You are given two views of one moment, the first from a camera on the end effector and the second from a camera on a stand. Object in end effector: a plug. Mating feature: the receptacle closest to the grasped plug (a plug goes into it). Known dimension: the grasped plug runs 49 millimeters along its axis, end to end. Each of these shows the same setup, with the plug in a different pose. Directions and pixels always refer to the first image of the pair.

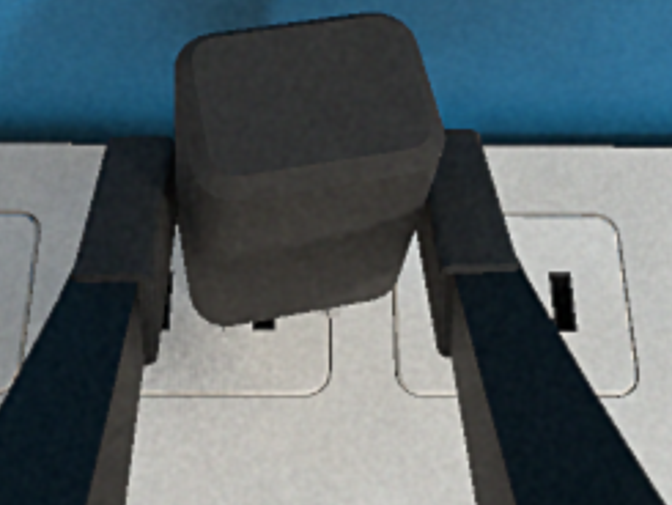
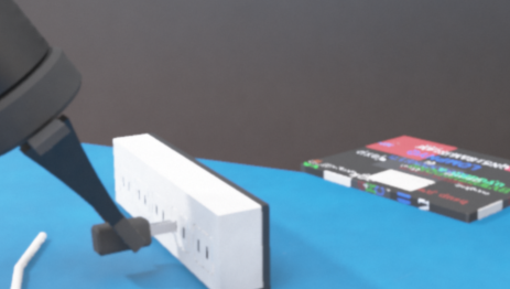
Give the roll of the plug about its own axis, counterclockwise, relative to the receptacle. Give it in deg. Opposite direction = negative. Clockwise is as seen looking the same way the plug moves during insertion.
13
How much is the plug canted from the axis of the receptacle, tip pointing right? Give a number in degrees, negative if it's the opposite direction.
-5
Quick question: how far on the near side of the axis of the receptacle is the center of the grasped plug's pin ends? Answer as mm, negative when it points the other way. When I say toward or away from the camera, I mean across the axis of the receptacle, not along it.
2
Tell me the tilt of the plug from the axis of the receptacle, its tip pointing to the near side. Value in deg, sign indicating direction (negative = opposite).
1
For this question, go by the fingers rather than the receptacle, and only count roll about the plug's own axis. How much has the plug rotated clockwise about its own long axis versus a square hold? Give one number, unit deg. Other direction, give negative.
-11

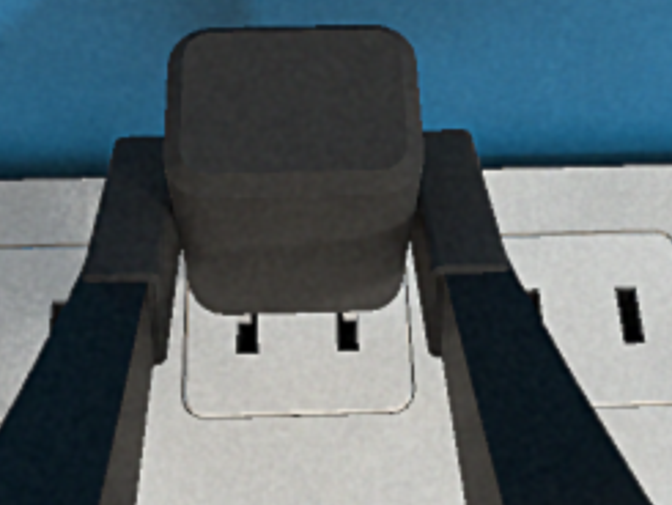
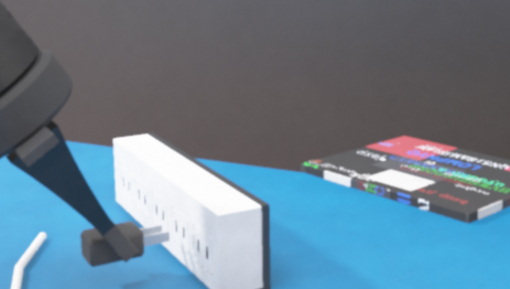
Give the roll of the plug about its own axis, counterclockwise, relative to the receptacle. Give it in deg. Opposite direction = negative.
0
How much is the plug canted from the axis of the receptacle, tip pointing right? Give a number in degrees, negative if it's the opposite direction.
0
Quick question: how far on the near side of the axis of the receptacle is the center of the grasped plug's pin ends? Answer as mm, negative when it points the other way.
0
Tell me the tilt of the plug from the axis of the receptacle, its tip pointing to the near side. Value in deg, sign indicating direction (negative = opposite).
0
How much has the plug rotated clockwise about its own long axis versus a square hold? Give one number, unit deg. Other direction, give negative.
0

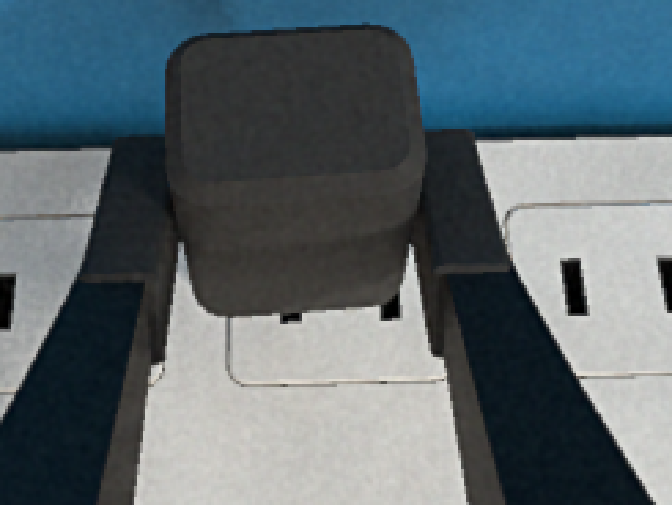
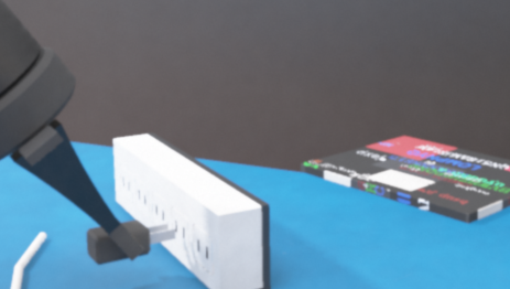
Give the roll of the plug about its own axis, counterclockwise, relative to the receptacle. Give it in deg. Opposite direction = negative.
3
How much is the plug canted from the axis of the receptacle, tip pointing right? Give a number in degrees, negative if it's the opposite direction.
0
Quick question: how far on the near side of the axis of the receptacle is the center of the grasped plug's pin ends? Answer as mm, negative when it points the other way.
3
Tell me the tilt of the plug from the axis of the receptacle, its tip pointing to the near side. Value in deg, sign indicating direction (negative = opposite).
0
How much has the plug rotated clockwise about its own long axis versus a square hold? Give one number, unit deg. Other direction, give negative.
-3
